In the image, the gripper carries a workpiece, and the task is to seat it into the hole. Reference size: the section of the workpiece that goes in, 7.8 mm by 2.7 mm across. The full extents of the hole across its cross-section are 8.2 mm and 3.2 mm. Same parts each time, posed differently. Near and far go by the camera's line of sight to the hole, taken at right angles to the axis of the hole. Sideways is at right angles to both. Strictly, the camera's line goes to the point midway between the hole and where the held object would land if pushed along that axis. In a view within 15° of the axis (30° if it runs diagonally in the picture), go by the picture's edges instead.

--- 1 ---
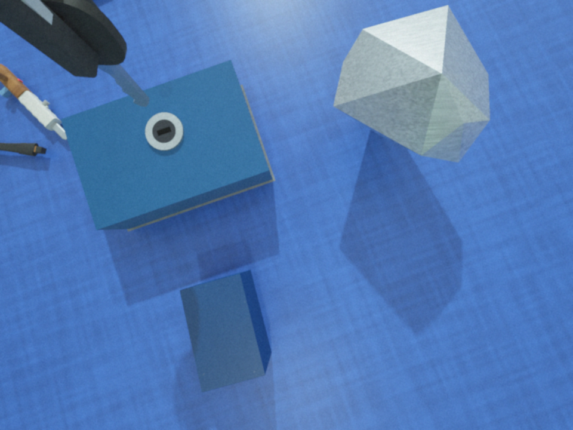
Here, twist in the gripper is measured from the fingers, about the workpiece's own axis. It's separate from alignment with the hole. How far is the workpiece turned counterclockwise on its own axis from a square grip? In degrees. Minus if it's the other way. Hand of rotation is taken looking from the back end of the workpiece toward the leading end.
0

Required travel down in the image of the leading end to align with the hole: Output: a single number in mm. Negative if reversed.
5

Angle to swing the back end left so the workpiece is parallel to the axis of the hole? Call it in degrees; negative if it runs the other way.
-2

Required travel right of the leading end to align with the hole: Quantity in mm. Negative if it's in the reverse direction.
-2

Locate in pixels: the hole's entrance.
(164, 131)

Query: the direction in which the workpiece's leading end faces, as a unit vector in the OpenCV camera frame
[0.05, 0.19, 0.98]

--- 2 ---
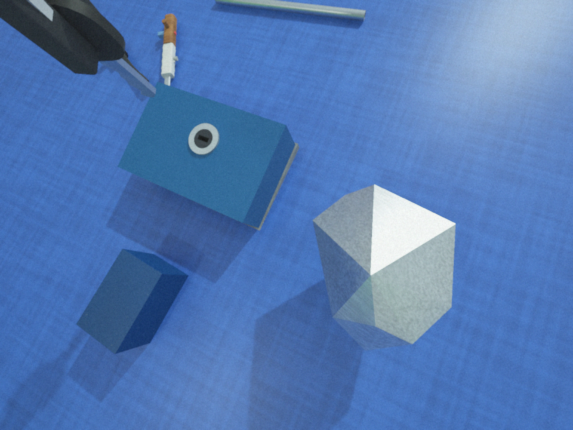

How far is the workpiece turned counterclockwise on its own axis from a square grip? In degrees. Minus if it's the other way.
0

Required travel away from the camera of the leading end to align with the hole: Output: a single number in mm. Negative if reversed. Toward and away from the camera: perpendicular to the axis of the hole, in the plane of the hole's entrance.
3

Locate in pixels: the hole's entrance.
(203, 138)

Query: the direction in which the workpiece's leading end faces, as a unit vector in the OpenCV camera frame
[0.15, 0.09, 0.99]

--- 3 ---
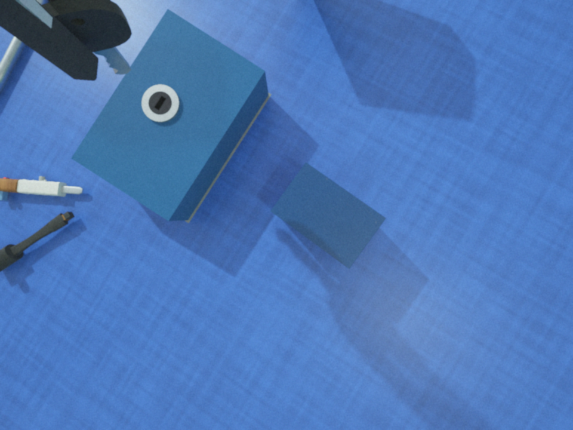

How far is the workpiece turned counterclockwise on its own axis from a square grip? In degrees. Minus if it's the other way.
25

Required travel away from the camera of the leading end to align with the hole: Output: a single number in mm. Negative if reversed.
-6

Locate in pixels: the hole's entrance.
(160, 103)

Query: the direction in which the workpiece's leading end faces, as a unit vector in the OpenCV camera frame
[-0.24, -0.13, 0.96]

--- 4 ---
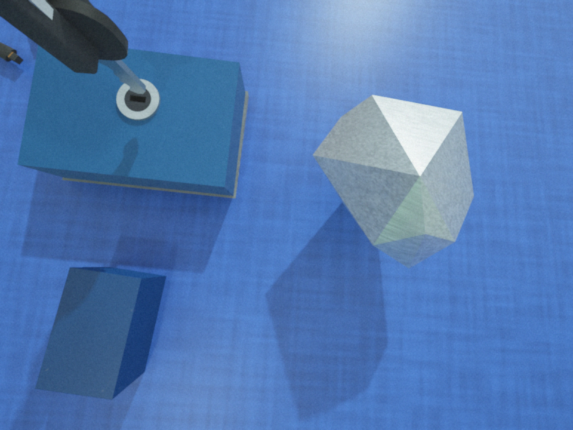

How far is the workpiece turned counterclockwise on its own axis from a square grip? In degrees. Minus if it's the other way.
0

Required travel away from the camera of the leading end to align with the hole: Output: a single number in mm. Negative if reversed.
5

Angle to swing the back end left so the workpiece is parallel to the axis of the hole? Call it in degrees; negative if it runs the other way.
-2

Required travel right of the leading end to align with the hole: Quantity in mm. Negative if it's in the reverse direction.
-4

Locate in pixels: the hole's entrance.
(137, 98)

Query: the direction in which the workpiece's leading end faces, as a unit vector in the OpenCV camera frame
[-0.02, 0.04, 1.00]

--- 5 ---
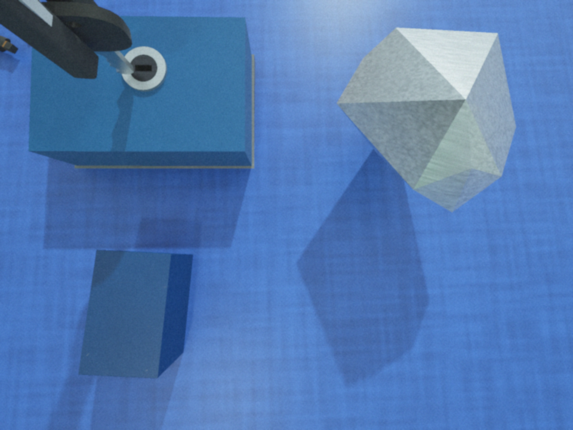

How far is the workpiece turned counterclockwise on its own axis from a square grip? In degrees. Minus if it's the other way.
11

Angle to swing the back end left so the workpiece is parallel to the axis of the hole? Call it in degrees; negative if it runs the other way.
0

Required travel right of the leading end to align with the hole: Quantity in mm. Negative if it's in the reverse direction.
7

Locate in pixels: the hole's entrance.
(143, 68)

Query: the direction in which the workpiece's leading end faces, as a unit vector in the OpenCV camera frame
[-0.20, -0.15, 0.97]

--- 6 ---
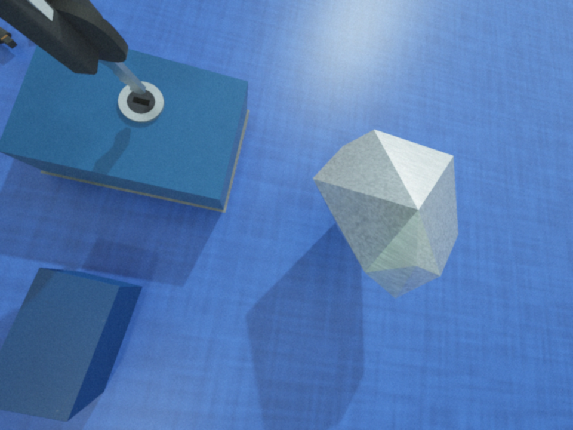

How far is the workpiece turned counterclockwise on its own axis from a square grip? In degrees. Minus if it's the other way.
-7

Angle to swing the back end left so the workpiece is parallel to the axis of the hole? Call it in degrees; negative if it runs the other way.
-10

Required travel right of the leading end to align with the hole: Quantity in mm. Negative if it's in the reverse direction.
-2

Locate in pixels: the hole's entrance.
(141, 101)

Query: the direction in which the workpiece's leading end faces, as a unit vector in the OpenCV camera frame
[-0.02, 0.04, 1.00]
